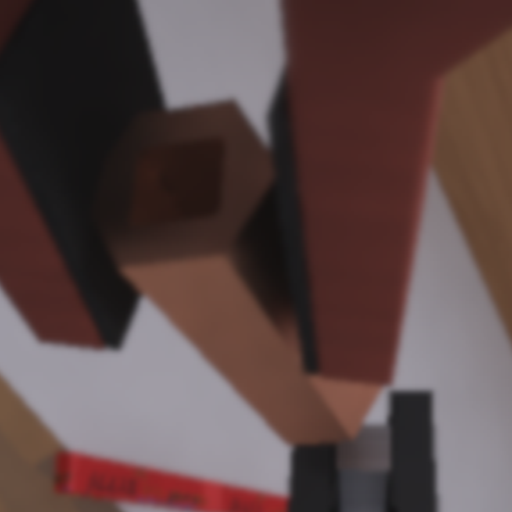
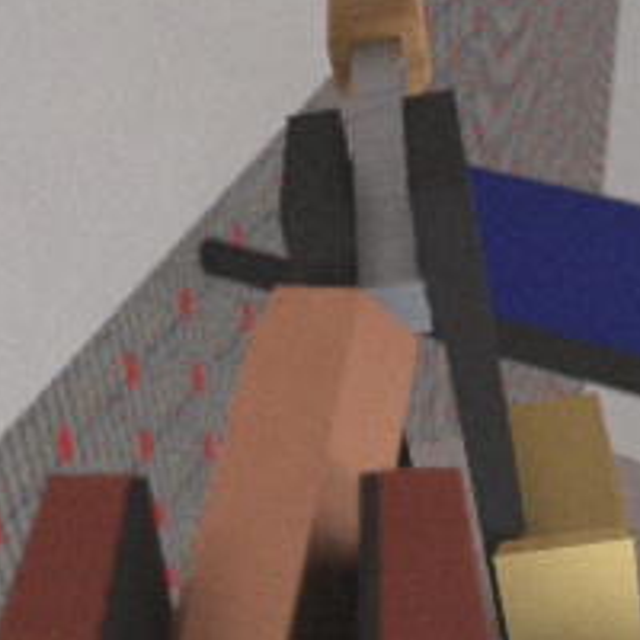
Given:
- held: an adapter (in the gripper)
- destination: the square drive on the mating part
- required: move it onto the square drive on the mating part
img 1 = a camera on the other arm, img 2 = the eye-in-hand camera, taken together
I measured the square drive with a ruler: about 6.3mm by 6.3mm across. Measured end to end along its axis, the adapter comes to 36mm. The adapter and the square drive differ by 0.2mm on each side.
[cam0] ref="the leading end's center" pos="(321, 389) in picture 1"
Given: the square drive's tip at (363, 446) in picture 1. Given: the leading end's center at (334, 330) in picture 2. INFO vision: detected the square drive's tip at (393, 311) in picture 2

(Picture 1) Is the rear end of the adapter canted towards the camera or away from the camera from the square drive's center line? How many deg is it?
towards, 11°
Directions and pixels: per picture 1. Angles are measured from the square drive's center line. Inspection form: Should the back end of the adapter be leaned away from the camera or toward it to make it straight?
The back end should be leaned 11° away from the camera.
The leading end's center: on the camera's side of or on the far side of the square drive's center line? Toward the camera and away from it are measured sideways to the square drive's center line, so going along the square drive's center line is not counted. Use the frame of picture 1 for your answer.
far side
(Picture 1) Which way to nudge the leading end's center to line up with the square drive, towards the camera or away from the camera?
towards
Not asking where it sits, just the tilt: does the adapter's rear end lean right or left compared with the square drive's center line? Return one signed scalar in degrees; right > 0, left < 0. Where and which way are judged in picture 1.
-14
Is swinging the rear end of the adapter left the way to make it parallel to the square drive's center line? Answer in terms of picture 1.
no
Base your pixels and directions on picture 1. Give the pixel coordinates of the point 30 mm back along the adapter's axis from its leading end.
(215, 235)
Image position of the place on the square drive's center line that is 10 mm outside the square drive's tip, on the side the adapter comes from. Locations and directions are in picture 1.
(364, 398)
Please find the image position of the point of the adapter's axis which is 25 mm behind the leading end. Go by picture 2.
(272, 600)
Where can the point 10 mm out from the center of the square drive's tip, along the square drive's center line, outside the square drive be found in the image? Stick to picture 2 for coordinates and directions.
(398, 387)
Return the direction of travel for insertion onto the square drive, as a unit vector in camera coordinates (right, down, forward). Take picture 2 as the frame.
[-0.02, -0.58, 0.81]
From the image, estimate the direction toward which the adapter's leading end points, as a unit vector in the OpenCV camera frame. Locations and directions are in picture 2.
[0.18, -0.75, 0.64]
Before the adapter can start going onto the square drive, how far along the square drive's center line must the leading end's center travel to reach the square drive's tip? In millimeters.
6.0 mm
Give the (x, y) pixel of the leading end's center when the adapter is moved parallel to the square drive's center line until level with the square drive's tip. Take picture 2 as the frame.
(334, 287)
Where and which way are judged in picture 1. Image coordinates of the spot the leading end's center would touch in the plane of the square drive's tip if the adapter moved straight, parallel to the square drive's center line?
(323, 418)
